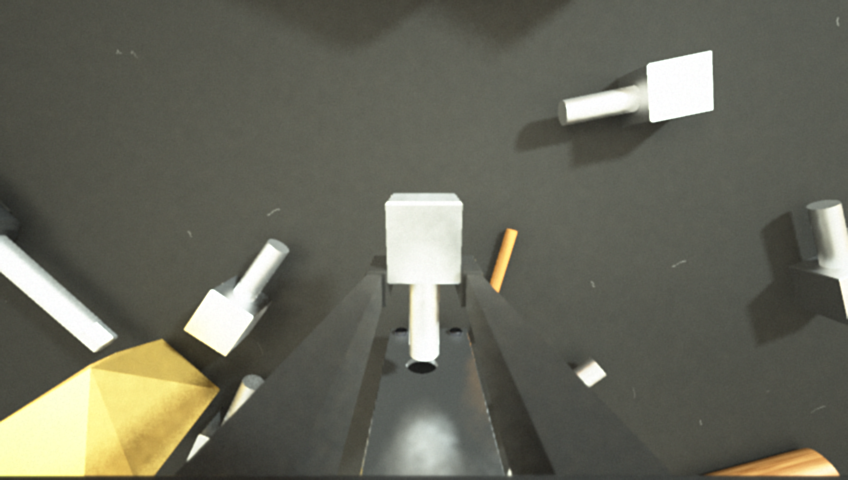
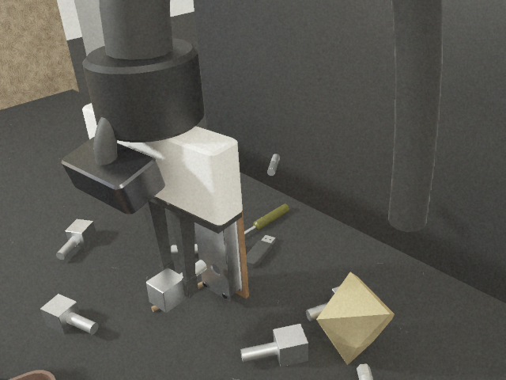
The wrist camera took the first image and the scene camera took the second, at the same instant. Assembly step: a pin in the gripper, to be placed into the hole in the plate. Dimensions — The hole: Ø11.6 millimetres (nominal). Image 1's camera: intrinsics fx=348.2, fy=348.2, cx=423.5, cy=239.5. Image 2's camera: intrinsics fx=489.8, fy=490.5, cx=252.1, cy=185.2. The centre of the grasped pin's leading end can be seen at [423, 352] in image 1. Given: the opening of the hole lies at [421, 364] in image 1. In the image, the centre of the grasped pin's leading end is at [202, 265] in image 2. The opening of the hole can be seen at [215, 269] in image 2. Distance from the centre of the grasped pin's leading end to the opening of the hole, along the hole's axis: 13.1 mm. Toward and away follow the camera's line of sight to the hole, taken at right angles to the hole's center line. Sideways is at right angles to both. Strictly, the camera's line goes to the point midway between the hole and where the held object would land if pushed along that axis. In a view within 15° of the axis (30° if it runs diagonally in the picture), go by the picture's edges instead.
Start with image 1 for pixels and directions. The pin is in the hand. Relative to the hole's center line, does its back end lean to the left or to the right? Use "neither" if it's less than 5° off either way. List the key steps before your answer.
Tip at [423, 352]
50 mm back along its center line: [424, 202]
If it were straight, that would be at [423, 201]
The difference has a component of 0.0 px to the left
At about 3.36 px/mm, that's 0.0 / 3.36 = 0.0 mm
Its back end leans asin(0.0 / 50) = 0° that way
Answer: neither
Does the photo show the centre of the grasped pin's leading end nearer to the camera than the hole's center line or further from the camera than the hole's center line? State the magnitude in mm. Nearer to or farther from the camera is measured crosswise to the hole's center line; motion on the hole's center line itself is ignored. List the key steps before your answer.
Image 1: tip at [423, 352], hole at [421, 364]
Image 2: tip at [202, 265], hole at [215, 269]
Let g be the gap along the axis, d the offset away from image 1's camera, and s the offset to the right in image 1
s ≈ 0.7 mm
In image 1 it looks 3.9 mm out along the axis: 0.85 g + 0.53 d = 3.9
In image 2 it looks -9.6 mm across the axis (down is positive): 0.66 d - 0.75 s = -9.6
Solving: g = 13.2 mm, d = -13.7 mm
Answer: Nearer, 13.7 mm
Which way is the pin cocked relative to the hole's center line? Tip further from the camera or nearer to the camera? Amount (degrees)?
Further, 2°
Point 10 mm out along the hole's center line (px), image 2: [207, 275]
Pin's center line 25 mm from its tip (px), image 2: [180, 280]
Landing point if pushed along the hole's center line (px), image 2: [213, 257]
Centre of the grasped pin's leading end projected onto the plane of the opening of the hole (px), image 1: [423, 387]
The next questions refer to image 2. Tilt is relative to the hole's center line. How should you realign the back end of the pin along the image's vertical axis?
Tilt it down
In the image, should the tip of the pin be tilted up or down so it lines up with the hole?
up
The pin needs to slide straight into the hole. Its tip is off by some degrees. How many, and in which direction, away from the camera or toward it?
2 degrees, away from the camera.
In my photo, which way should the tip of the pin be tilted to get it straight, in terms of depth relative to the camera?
Toward the camera
